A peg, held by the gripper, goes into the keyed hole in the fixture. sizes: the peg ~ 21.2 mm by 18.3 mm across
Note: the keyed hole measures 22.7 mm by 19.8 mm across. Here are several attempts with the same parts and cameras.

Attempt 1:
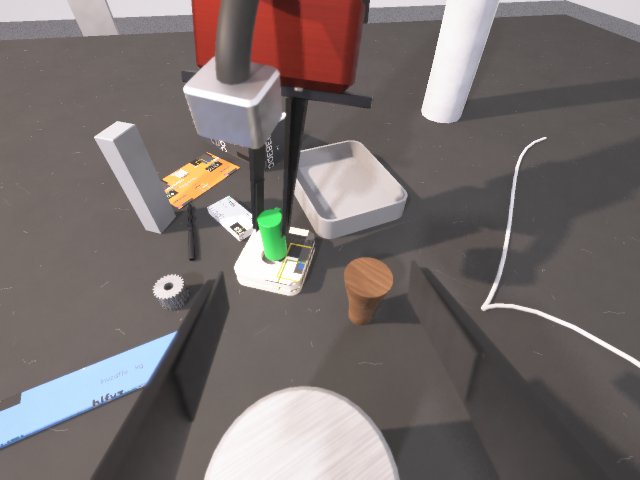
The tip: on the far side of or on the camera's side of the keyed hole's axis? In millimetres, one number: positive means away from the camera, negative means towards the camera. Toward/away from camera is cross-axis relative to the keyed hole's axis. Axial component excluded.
-1
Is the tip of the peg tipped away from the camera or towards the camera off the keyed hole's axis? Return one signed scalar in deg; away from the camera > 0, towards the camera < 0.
0
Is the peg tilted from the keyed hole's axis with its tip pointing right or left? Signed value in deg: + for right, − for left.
1
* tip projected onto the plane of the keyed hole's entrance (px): (276, 255)

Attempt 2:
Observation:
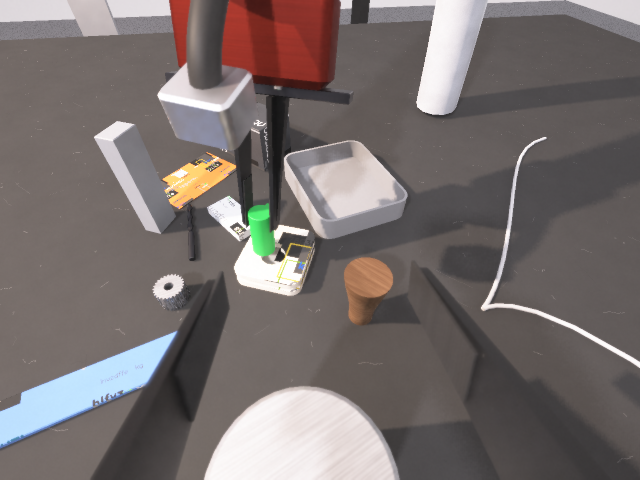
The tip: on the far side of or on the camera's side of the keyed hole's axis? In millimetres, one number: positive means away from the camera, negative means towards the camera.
6
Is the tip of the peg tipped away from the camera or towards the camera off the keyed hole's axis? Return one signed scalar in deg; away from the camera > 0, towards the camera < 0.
-3
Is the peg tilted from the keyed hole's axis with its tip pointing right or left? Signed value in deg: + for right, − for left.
-3
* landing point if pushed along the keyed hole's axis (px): (264, 250)

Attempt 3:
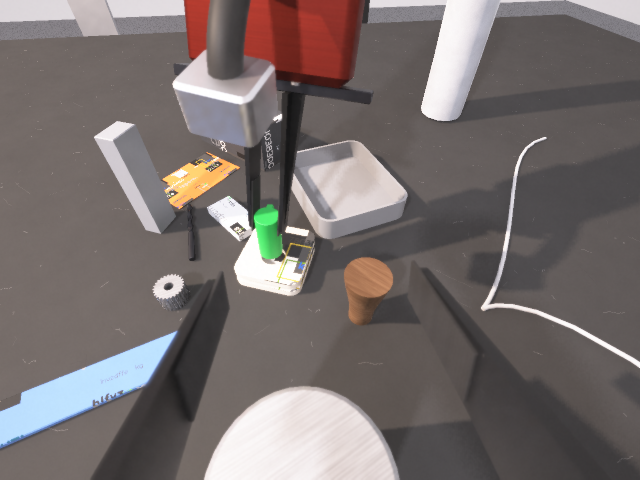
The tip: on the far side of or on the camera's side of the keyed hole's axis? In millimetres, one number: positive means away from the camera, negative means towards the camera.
-3
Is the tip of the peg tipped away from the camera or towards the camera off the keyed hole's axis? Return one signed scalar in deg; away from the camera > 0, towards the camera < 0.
1
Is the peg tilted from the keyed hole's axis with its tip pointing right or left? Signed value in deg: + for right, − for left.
-1
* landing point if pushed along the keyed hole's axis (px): (272, 257)

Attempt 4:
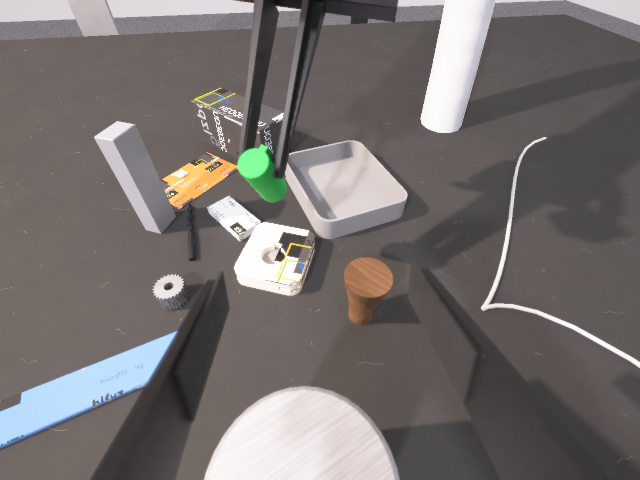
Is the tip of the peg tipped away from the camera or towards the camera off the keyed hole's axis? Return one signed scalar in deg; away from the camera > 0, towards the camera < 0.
26
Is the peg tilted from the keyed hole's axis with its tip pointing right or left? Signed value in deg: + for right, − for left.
15
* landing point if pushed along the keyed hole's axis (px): (281, 253)

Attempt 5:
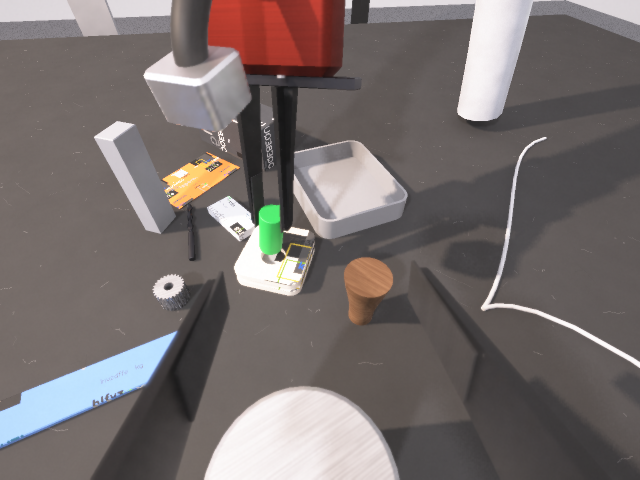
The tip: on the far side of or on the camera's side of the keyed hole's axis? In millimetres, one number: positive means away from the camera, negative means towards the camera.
3
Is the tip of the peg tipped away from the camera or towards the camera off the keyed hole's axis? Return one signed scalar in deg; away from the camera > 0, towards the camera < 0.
5
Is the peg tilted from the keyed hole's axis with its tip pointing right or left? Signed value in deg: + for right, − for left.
-7
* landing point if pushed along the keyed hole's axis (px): (271, 252)

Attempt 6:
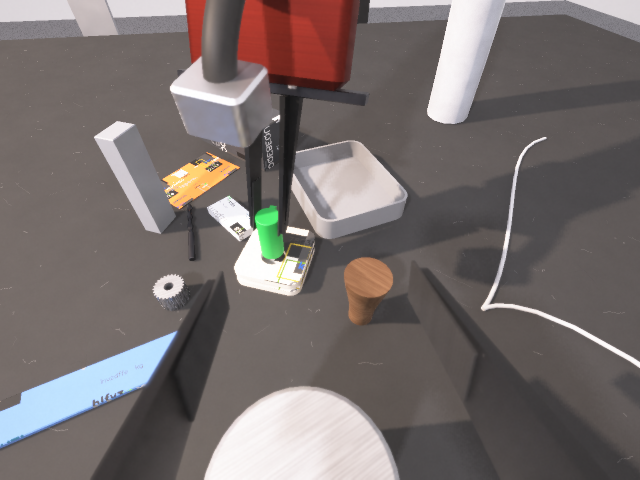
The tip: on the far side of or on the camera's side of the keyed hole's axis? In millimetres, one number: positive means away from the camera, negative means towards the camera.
0
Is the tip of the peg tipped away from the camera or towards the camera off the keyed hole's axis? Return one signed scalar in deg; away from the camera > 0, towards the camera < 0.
0
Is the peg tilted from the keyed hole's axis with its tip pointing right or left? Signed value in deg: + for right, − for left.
0
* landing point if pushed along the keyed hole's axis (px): (273, 254)

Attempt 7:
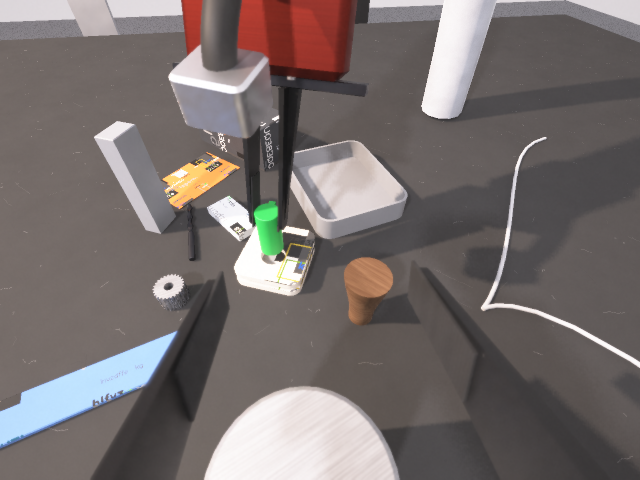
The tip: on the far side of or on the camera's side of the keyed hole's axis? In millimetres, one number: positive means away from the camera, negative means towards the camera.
0
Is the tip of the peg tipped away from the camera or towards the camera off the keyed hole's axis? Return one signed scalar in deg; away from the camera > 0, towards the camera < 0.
0
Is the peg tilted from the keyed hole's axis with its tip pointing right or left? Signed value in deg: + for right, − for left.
0
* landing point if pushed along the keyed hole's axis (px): (273, 254)

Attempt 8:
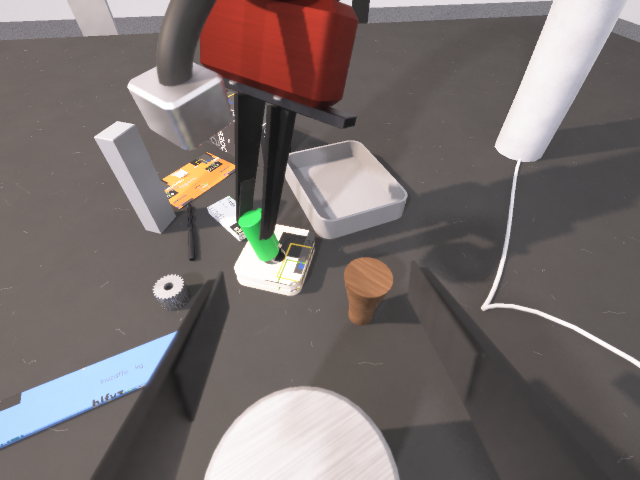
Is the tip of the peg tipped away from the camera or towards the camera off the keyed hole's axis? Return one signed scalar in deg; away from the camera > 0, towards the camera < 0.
-6
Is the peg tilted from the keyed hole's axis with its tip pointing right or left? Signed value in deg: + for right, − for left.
13
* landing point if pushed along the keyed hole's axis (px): (268, 255)
